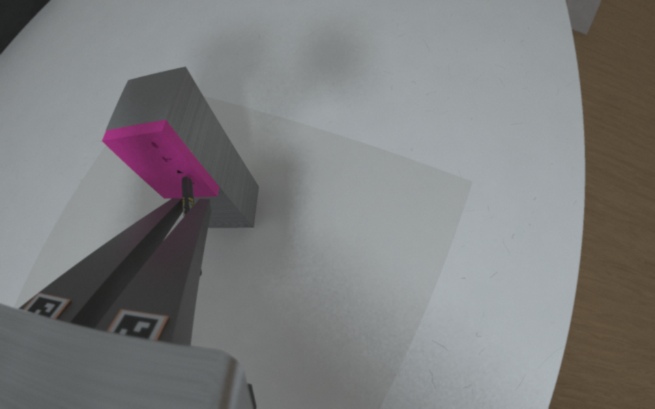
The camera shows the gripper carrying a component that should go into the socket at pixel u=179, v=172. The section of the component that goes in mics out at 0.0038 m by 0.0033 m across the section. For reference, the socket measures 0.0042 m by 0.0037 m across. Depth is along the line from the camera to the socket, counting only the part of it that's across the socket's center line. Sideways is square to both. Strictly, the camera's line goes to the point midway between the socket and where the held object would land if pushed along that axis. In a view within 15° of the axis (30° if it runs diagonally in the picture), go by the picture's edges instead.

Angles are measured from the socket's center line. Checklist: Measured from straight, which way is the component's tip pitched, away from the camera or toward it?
The tip is pitched 26° away from the camera.
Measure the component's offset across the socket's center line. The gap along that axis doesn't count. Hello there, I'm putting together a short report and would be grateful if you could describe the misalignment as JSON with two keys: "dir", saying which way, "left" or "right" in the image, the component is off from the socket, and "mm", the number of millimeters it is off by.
{"dir": "right", "mm": 5.1}
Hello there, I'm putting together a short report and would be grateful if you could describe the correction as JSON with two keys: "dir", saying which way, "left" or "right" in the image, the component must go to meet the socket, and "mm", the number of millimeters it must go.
{"dir": "left", "mm": 5.1}
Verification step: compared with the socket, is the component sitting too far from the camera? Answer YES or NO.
YES
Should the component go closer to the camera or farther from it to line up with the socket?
Closer
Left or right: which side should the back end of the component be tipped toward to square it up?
Left
